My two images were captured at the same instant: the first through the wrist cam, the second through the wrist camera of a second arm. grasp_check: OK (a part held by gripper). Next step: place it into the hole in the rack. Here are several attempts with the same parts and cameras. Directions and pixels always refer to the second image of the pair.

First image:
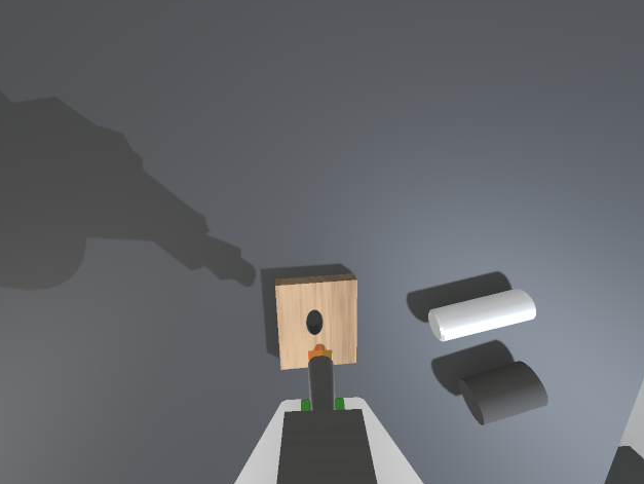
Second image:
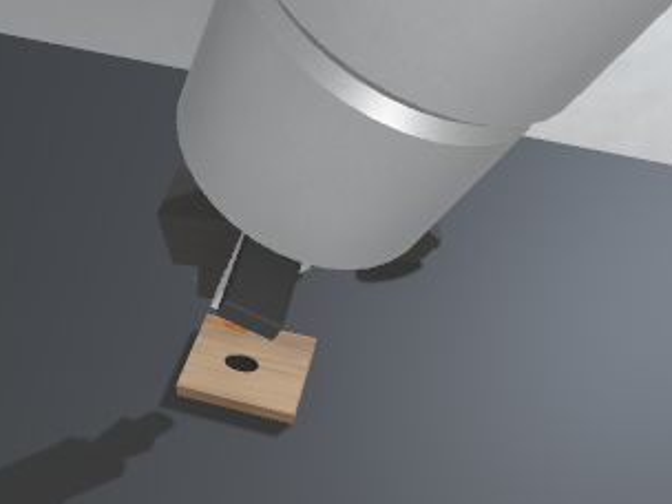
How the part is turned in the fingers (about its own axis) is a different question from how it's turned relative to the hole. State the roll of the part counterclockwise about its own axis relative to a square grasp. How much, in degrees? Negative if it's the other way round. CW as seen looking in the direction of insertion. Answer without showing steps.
0
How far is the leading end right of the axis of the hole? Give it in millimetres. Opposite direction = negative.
-0.2
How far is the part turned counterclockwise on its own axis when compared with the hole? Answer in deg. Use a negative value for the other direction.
1
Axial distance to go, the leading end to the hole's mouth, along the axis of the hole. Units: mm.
19.9 mm

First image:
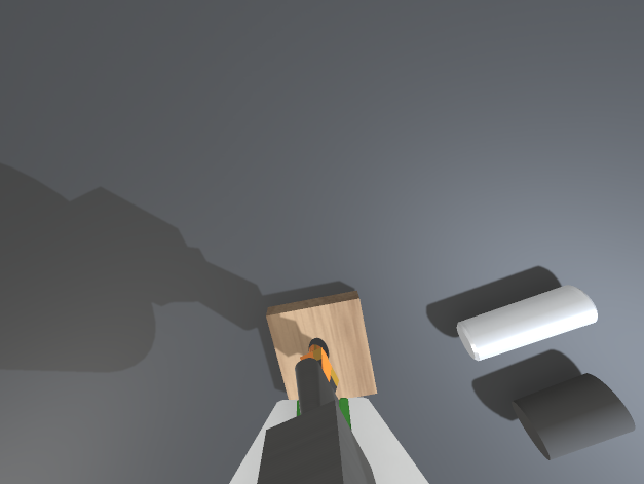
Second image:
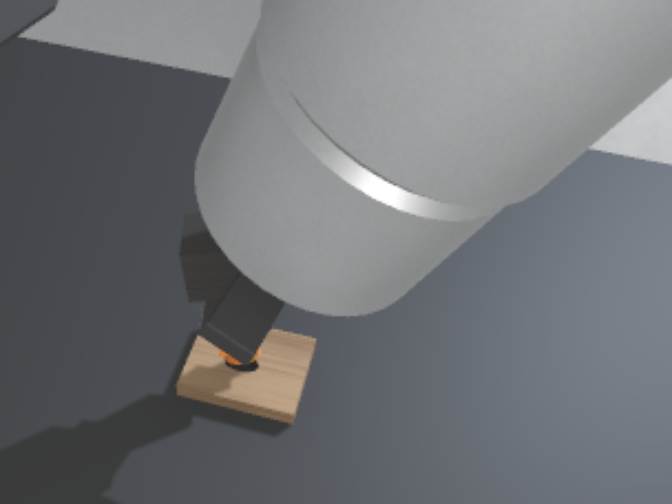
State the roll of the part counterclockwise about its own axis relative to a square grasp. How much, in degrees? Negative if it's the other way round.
24
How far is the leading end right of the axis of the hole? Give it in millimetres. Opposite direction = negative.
-0.2
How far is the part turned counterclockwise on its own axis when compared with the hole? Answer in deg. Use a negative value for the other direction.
15
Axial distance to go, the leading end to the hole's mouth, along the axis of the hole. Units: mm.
2.7 mm

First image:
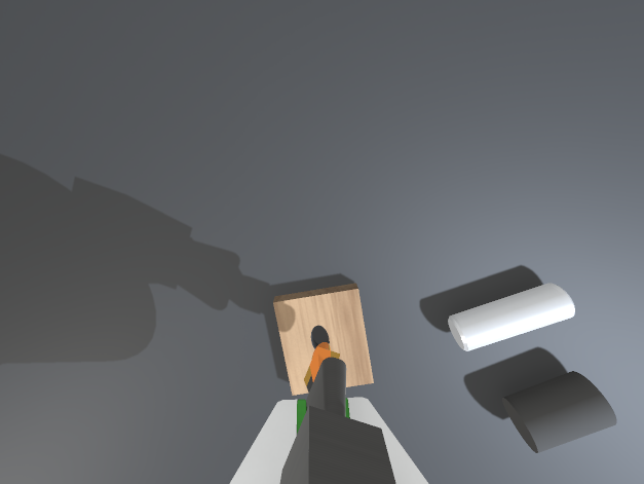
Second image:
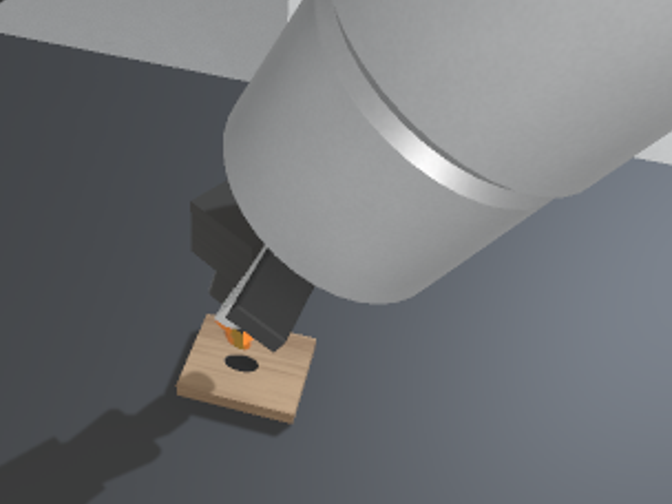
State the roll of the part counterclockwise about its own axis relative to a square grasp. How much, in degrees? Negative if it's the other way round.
-23
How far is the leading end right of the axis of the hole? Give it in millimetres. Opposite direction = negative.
-1.4
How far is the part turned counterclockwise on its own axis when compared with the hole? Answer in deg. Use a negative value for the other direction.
-30
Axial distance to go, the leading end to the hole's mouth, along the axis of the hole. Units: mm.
11.7 mm
